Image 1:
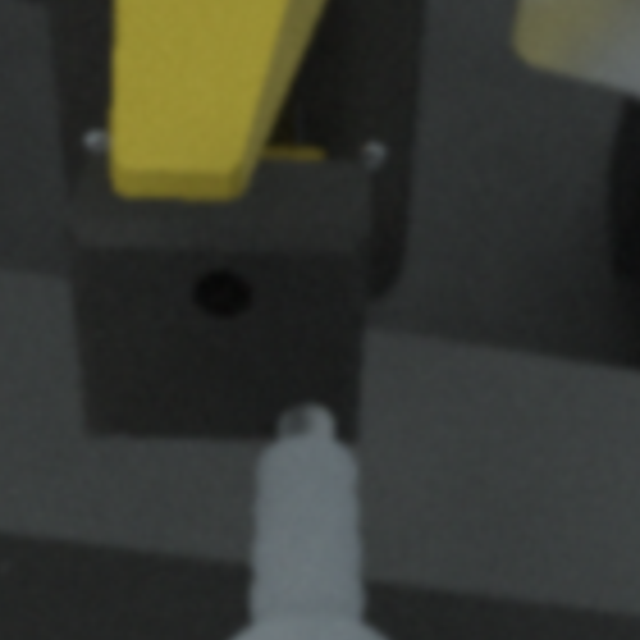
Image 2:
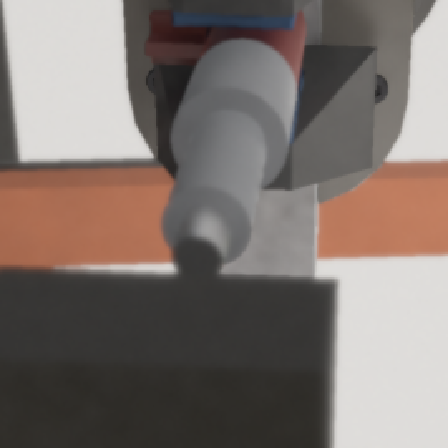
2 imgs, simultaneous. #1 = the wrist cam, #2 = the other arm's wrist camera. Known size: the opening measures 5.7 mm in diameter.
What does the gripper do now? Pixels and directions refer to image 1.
Shift the gripped insert 9.0 mm to the left and 5.4 mm nearer to the camera. Then guide it straight in.
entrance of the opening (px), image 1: x=222, y=296
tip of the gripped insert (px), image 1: x=306, y=425
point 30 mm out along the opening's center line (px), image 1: x=187, y=517
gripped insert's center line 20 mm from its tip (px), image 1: x=307, y=593
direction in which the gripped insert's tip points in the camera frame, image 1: [-0.06, -0.55, 0.83]
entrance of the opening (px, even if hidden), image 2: x=252, y=411
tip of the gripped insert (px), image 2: x=197, y=259
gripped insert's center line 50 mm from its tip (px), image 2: x=247, y=76
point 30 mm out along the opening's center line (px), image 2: x=277, y=258
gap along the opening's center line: 11.7 mm
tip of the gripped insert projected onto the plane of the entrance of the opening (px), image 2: x=178, y=321
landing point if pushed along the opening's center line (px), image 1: x=309, y=350
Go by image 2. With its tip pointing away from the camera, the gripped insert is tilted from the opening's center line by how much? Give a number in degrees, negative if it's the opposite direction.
2
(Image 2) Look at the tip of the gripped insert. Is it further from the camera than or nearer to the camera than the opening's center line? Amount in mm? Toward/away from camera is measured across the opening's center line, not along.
nearer, 7.1 mm
